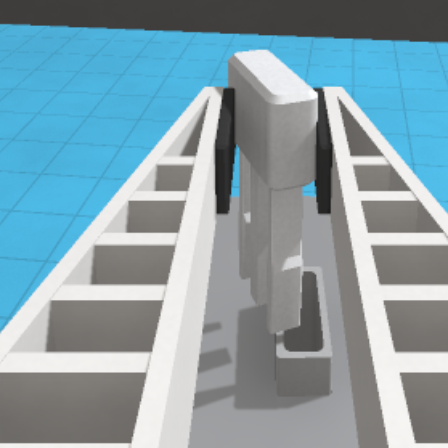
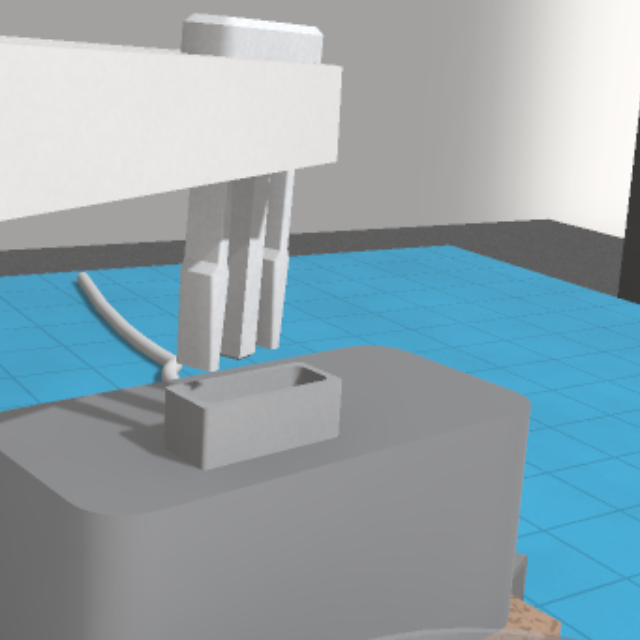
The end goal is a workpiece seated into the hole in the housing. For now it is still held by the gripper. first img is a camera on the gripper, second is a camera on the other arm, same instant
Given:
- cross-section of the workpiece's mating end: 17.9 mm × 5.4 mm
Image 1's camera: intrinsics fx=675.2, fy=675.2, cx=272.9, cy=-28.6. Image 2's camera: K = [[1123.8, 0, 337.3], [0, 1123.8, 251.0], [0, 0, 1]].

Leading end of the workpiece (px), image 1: x=268, y=298
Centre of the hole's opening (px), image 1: x=301, y=308
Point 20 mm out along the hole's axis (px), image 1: x=302, y=209
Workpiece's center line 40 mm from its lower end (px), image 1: x=270, y=85
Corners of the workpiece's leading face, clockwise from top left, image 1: x=238, y=273, x=265, y=267, x=300, y=325, x=270, y=334
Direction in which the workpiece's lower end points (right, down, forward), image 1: [-0.01, 0.98, 0.22]
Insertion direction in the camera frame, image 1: [0.00, 0.97, 0.26]
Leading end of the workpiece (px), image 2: x=229, y=354
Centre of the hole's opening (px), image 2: x=256, y=383
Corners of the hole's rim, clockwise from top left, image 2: x=177, y=388, x=298, y=364, x=331, y=378, x=207, y=404
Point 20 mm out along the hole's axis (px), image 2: x=264, y=228
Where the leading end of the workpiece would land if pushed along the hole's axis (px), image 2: x=228, y=370
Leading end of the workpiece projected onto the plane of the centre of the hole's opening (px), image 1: x=268, y=308

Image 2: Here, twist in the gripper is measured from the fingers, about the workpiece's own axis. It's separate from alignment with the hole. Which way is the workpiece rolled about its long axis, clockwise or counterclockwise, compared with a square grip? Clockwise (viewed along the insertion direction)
Counterclockwise

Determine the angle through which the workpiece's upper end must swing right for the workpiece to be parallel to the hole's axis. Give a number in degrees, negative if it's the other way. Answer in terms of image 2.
-2.0

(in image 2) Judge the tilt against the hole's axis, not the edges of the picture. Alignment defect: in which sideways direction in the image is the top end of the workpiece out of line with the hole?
Right

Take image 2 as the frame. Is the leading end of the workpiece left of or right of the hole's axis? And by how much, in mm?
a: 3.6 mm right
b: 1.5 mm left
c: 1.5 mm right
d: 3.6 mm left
d

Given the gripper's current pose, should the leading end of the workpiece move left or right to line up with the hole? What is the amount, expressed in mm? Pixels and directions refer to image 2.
Right, 3.6 mm

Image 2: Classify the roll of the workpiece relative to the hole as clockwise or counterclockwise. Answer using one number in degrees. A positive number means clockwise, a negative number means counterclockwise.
-20.8

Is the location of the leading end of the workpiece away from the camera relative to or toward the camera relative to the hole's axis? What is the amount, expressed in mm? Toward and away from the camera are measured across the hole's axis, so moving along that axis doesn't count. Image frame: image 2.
Away, 4.6 mm

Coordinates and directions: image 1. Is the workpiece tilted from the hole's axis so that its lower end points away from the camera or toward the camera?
Toward

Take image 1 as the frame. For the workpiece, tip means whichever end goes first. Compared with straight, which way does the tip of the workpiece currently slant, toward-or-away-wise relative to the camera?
Toward the camera
